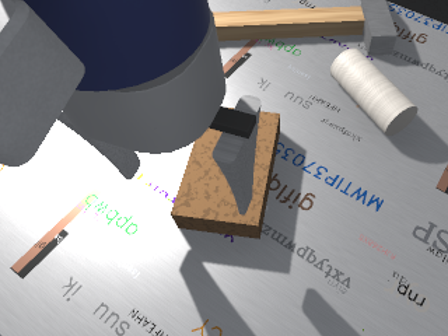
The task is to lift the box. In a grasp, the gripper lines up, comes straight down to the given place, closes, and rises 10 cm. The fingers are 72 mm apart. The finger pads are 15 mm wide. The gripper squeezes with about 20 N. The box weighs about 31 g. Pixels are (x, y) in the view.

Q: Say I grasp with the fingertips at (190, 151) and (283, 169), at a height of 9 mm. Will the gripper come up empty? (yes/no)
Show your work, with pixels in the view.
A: Way in: clear.
The fingers overlap it by 15 mm from their tips.
Width at the pads: 58 mm
Once gripped, the pads press on it head-on.
Weight: about 31 g
Center of mass: (231, 168), 9 mm horizontally from the middle of where it's gripped
The pads can hold that.
Answer: no
